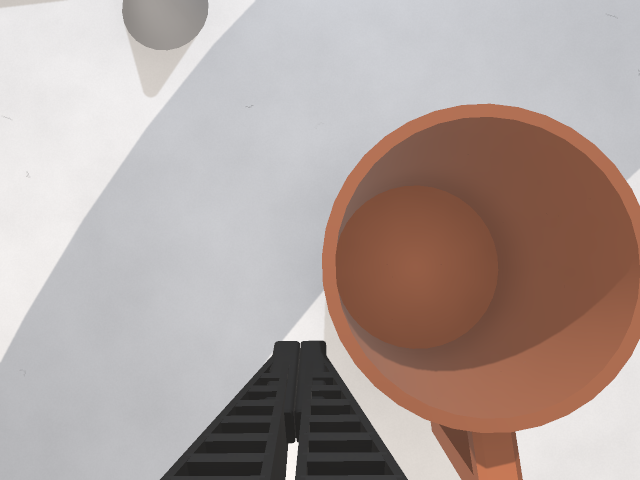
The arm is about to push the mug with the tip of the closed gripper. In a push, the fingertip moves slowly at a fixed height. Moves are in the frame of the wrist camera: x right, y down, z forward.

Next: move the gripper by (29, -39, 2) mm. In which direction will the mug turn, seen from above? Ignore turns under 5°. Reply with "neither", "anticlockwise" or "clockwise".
clockwise
